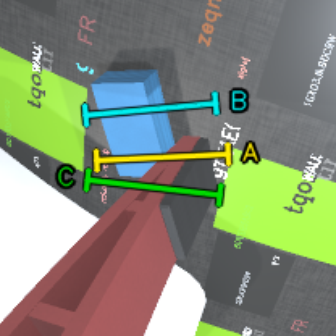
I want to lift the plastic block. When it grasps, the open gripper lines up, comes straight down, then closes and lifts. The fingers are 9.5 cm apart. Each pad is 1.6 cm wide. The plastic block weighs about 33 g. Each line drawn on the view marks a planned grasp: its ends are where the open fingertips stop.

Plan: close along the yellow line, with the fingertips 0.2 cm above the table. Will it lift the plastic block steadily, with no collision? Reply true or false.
true
